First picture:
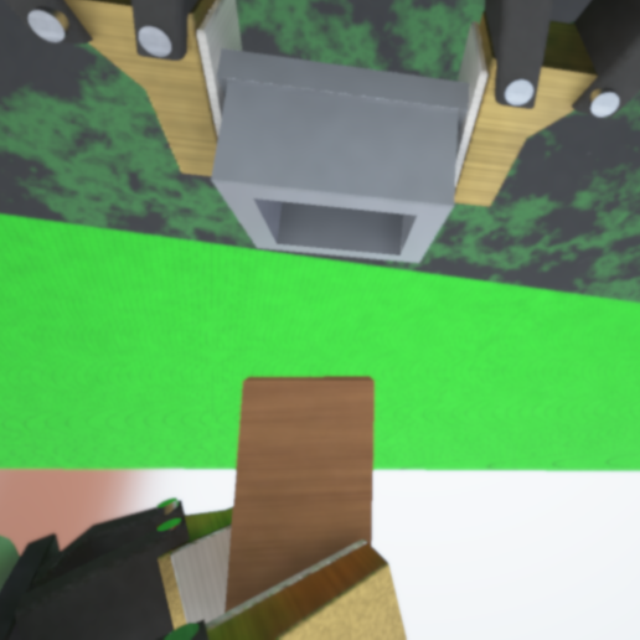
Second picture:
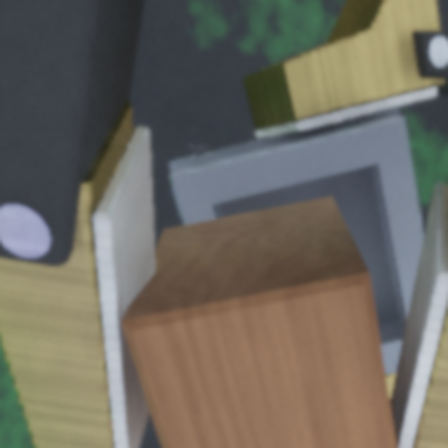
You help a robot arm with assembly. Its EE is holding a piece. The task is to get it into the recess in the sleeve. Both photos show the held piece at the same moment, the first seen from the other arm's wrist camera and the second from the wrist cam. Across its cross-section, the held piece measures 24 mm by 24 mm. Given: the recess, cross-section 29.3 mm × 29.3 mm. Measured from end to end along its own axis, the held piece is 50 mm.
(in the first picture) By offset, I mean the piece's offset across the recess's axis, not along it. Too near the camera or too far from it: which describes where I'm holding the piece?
Too far from it.
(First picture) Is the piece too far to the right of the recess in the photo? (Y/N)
N
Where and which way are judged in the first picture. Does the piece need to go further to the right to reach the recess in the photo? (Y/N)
Y
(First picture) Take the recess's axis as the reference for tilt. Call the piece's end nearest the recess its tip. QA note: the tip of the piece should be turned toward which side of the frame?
Right
